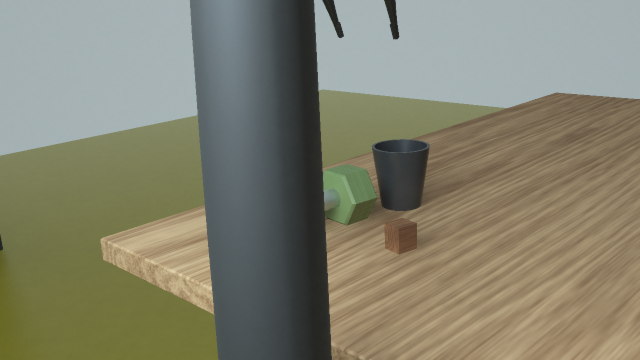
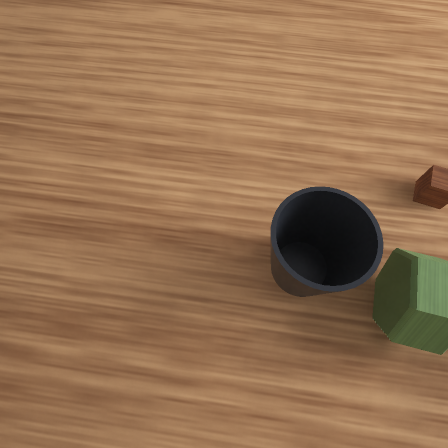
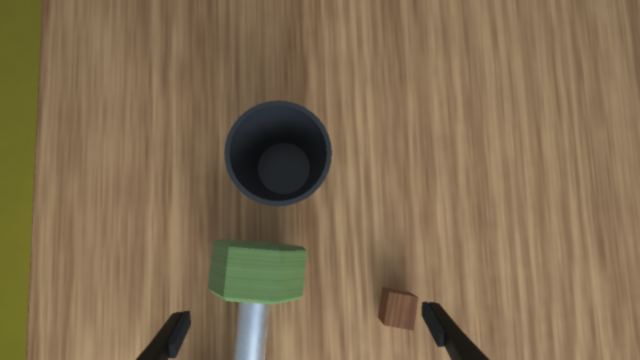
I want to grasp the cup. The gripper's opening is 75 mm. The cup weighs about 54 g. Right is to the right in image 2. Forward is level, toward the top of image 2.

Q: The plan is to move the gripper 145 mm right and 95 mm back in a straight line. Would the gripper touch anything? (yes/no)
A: no
